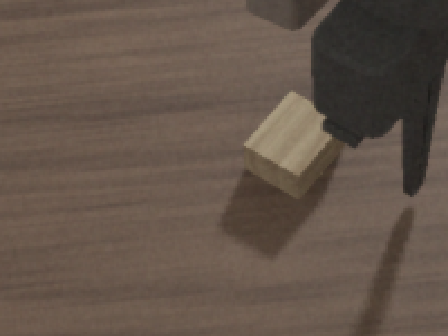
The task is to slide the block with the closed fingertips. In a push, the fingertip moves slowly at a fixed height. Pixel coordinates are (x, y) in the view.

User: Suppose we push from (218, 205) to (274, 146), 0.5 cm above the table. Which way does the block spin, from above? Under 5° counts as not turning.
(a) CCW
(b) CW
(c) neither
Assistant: b
